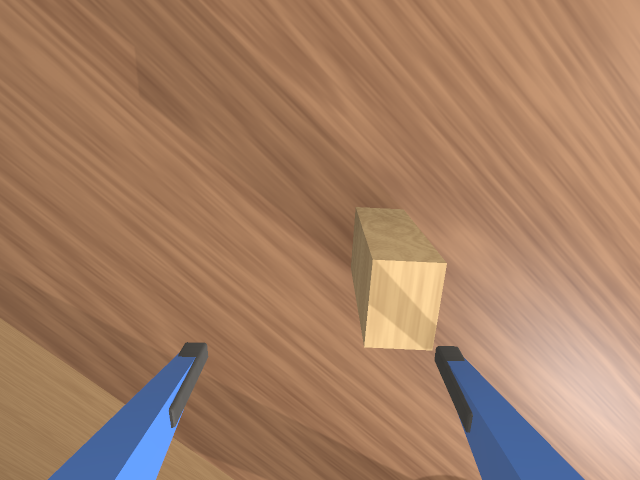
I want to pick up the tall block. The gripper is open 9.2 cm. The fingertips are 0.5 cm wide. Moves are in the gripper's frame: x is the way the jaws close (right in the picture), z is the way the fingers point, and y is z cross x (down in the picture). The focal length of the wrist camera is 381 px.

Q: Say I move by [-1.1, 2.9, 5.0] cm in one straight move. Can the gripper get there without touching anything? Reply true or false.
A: false

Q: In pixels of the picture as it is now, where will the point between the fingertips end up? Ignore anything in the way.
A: [300, 342]
